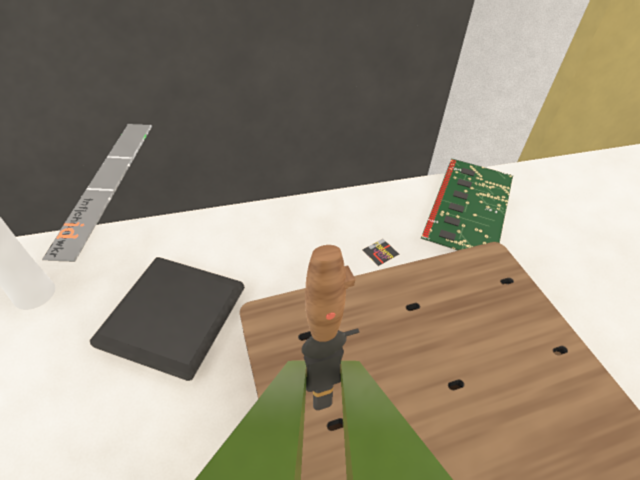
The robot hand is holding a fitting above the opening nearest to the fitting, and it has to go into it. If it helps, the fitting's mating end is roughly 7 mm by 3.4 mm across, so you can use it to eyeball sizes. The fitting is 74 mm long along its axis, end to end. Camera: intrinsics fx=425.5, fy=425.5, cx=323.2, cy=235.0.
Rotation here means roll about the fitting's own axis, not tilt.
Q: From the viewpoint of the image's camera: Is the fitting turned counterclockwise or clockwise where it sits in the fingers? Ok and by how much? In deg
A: 19° counterclockwise
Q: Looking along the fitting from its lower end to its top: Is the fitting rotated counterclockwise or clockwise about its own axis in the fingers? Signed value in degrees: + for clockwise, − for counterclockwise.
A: 19
